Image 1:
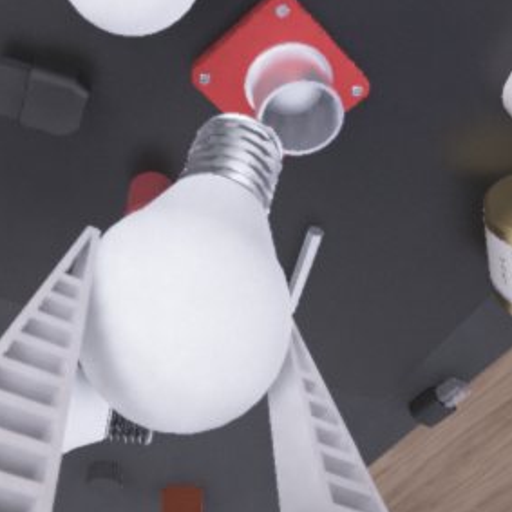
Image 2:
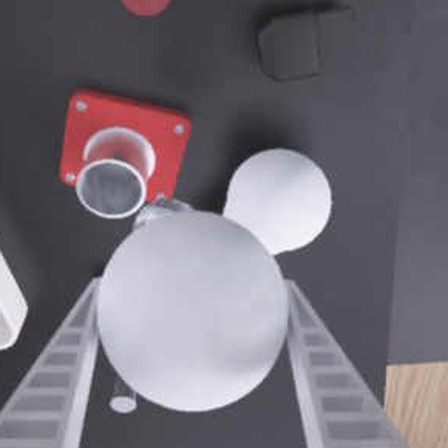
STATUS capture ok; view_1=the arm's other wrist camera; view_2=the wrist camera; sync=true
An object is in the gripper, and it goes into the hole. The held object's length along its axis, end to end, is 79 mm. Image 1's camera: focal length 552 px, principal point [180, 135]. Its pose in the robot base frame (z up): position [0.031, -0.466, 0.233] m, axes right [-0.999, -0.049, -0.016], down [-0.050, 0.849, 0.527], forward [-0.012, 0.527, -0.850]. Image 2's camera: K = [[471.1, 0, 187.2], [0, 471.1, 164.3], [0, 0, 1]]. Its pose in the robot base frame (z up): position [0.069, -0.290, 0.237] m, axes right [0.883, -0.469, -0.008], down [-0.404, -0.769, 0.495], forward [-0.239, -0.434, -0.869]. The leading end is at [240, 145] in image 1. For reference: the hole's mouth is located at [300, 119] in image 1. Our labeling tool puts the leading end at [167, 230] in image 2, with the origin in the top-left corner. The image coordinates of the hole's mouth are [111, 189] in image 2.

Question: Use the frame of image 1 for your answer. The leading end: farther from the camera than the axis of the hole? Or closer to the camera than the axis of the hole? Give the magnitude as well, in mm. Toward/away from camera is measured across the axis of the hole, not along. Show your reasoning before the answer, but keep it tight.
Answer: Image 1: leading end at [240, 145], hole at [300, 119]
Image 2: leading end at [167, 230], hole at [111, 189]
Let g be the gap along the axis, d the offset away from image 1's camera, and s the offset to the right in image 1
s ≈ -20.2 mm
In image 1 it looks 1.9 mm out along the axis: 0.53 g + 0.84 d + 0.08 s = 1.9
In image 2 it looks 9.2 mm out along the axis: 0.56 g - 0.35 d + 0.75 s = 9.2
Solving: g = 33.1 mm, d = -16.7 mm
Final answer: 16.7 mm closer
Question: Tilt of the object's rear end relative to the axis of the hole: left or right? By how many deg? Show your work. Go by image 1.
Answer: Leading end at [240, 145]
50 mm back along its center line: [188, 289]
If it were straight, that would be at [258, 272]
The difference has a component of 74.9 px left
At about 4.5 px/mm, that's 74.9 / 4.5 = 16.6 mm
Its rear end leans asin(16.6 / 50) = 19° that way, so its leading end points right
Final answer: 19 deg left
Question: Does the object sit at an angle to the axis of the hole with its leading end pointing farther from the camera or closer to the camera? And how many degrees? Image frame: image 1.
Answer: 5 deg closer
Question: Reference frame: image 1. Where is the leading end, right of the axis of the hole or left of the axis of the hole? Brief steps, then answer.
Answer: Leading end at [240, 145], hole at [300, 119]
Gap along the axis ≈ 33.0 mm
Pushed straight in, it lands at [233, 93]
Its miss has a component of 59.2 px left
Scale that way ≈ 2.93 px/mm
Offset = 59.2 / 2.93 = 20.2 mm
Final answer: Left
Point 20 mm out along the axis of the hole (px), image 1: [310, 150]
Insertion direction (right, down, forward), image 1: [0.02, -0.53, 0.85]
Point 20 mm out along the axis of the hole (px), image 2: [103, 217]
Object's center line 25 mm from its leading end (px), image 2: [176, 257]
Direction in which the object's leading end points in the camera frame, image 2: [-0.16, -0.21, 0.97]
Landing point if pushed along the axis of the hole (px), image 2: [170, 182]
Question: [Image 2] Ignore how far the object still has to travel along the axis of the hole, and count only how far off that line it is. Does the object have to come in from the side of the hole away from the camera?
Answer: No
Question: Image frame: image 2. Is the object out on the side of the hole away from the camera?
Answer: No
